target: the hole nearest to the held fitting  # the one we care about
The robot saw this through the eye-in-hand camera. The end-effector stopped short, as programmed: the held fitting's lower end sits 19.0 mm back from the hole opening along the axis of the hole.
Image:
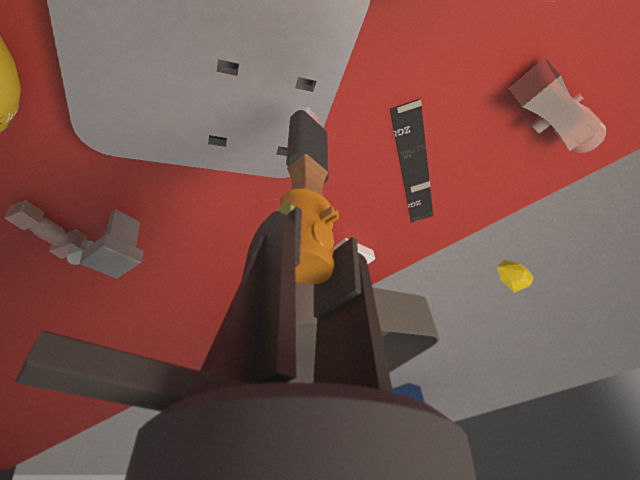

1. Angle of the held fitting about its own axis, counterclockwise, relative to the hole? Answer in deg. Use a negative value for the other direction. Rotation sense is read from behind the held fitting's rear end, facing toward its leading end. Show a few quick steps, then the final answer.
Across its leading end, its midline runs from (302, 110) to (315, 122)
Matched to the hole, that would run from (300, 113) to (318, 118)
So it's rolled about 30° clockwise
Answer: -30
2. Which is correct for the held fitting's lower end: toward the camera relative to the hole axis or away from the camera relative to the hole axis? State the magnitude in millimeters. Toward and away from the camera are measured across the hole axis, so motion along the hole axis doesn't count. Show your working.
Leading end at (309, 116), hole at (305, 84)
Gap along the axis ≈ 19.0 mm
Pushed straight in, it lands at (304, 93)
Its miss has a component of 8.0 px away from the camera
Scale that way ≈ 1.86 px/mm
Offset = 8.0 / 1.86 = 4.3 mm
Answer: Away, 4.3 mm
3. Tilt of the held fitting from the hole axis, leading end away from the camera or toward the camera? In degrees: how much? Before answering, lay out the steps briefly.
If it were straight, the held fitting would be seen about 36° from end-on
It's seen about 33° from end-on
Its rear end leans 36 - 33 = 3° toward the camera, so its leading end points away from the camera
Answer: Away, 3°
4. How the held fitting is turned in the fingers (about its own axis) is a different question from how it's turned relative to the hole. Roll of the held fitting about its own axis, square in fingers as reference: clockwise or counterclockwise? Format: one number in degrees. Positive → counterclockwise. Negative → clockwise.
-9
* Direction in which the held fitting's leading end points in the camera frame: [0.00, -0.77, 0.64]
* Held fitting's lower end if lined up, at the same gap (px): (310, 107)
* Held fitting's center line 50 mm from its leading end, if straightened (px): (324, 194)
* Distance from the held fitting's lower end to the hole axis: 4.5 mm
